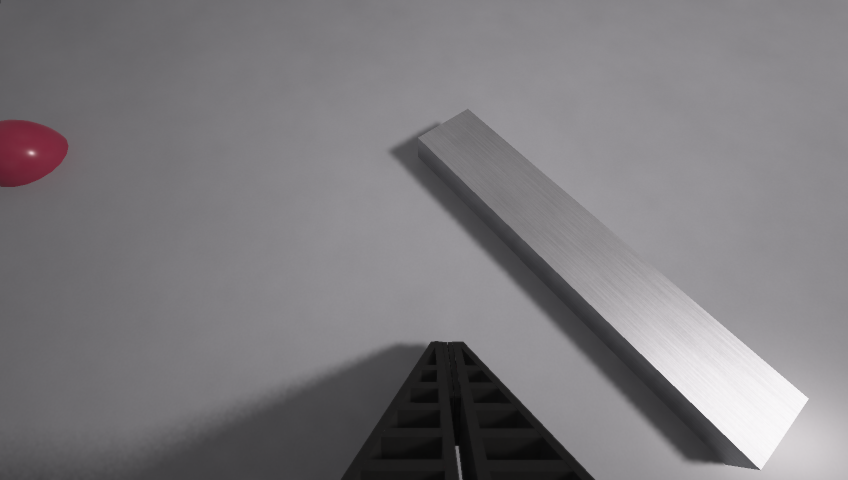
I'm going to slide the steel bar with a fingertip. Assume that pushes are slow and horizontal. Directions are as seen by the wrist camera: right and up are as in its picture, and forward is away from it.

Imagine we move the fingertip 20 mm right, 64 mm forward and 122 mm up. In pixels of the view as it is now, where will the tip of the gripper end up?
(474, 101)

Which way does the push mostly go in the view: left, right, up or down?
up

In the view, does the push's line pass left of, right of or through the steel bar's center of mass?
Left of it

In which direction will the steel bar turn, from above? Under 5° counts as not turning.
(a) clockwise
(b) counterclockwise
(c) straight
a

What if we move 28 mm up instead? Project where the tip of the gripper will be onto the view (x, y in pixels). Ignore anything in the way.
(446, 287)
